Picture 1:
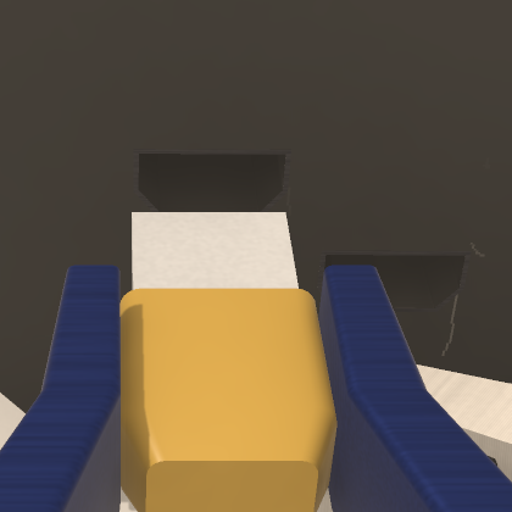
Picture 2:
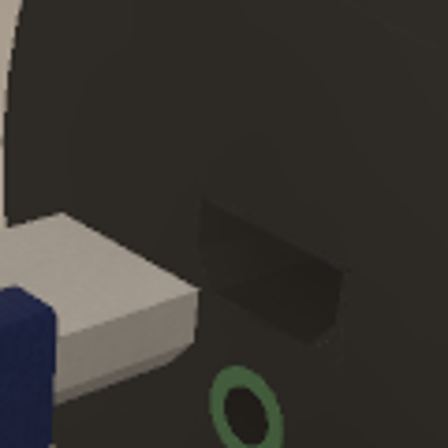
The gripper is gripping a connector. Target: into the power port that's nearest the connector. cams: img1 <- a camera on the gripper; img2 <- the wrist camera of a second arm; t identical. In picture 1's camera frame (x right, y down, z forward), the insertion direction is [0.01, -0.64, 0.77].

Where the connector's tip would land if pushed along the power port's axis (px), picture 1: (201, 169)
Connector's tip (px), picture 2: (126, 291)
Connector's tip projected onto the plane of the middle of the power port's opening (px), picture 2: (257, 250)
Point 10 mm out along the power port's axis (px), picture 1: (214, 227)
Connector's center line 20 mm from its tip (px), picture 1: (216, 345)
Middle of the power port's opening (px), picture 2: (264, 276)
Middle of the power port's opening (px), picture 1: (210, 183)

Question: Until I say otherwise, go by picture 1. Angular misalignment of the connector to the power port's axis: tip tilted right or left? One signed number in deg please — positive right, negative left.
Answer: 0

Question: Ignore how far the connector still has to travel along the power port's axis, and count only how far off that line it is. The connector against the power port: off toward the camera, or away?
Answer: toward the camera

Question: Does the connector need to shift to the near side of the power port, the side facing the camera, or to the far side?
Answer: far

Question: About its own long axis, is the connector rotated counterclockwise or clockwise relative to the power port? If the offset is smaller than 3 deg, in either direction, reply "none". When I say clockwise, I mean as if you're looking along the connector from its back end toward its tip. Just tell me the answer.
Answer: none
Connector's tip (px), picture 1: (207, 240)
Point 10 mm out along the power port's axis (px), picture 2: (185, 302)

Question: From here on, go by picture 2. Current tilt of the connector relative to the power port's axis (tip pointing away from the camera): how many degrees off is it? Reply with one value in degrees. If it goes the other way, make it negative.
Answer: 0

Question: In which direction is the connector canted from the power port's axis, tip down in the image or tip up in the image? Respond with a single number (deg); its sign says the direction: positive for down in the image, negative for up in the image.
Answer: 0
